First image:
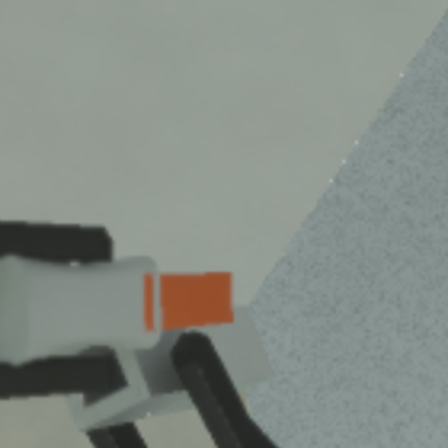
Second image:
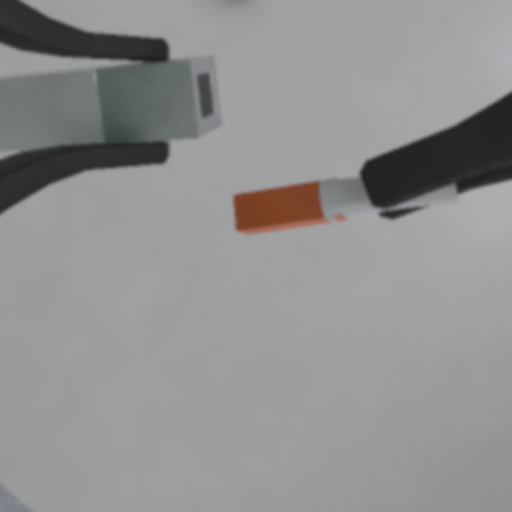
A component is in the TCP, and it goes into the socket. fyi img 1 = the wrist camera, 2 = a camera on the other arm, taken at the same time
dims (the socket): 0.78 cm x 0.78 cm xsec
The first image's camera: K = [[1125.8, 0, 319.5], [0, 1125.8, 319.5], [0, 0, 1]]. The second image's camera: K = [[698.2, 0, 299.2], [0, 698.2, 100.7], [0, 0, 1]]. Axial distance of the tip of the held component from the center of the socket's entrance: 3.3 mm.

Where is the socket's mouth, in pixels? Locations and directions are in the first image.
(96, 371)
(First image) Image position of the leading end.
(212, 297)
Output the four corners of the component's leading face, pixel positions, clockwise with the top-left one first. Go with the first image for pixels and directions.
(190, 273), (232, 272), (234, 322), (192, 322)
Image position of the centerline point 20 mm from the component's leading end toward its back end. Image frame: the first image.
(121, 303)
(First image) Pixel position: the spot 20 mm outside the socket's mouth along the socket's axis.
(11, 382)
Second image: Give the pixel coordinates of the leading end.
(239, 215)
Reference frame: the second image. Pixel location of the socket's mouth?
(206, 94)
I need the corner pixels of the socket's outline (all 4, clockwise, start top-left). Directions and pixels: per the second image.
(197, 75), (211, 71), (215, 112), (202, 119)
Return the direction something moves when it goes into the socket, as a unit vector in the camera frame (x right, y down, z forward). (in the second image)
[-0.98, 0.08, 0.20]
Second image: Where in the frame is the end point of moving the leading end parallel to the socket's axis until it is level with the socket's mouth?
(223, 216)
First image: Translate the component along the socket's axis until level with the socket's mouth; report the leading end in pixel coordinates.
(223, 297)
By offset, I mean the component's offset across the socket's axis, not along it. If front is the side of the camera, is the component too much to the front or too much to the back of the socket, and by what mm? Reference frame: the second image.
Too much to the back, 5.7 mm.
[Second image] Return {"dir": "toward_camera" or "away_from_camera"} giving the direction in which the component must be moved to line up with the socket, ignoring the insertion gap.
{"dir": "toward_camera"}
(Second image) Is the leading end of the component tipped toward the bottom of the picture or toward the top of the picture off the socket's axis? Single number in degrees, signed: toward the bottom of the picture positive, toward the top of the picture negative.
6
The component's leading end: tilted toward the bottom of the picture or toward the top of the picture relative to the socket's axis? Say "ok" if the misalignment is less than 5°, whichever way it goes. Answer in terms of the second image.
Down
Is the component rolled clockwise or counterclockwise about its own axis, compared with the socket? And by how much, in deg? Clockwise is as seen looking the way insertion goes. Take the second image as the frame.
24° clockwise
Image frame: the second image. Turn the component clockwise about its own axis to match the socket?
No
